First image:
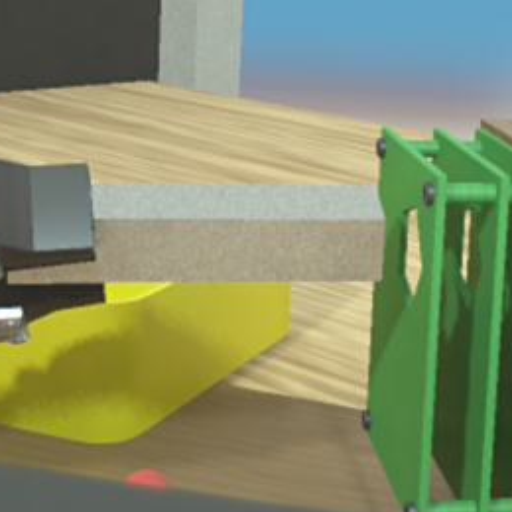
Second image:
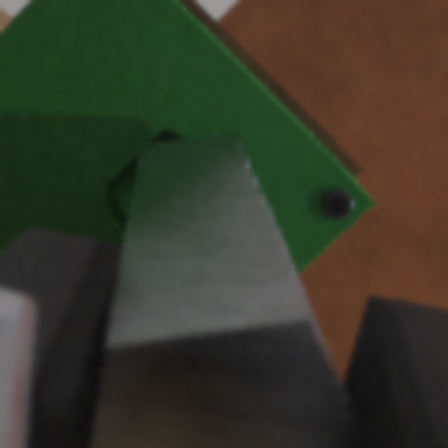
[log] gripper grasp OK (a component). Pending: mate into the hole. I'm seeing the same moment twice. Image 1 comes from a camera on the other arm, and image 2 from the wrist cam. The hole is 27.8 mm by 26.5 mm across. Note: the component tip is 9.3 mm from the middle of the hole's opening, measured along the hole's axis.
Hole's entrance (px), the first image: (409, 254)
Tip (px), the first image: (375, 237)
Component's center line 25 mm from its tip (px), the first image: (279, 237)
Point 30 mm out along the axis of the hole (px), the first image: (295, 254)
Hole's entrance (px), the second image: (177, 204)
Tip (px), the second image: (196, 200)
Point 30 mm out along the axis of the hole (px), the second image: (178, 250)
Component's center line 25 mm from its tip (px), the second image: (200, 239)
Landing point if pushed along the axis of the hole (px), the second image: (194, 188)
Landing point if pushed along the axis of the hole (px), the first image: (410, 237)

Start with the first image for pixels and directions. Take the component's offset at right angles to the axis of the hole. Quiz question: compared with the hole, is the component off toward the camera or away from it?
Toward it
